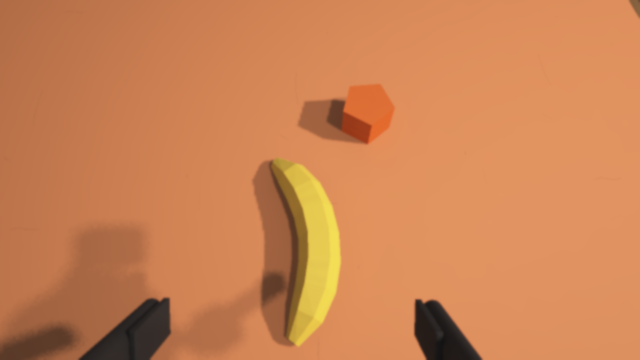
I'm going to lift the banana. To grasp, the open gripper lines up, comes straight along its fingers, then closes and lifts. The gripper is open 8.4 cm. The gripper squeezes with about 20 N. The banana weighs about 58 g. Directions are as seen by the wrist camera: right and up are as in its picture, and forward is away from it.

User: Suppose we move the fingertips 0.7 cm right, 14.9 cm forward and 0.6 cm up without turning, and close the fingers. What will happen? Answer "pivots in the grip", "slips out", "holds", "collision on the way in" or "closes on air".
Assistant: holds

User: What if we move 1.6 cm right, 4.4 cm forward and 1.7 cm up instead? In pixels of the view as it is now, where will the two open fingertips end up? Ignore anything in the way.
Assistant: (241, 245) and (426, 246)

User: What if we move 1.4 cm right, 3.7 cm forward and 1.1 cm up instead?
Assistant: (234, 260) and (426, 261)

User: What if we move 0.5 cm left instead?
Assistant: (156, 315) and (399, 316)
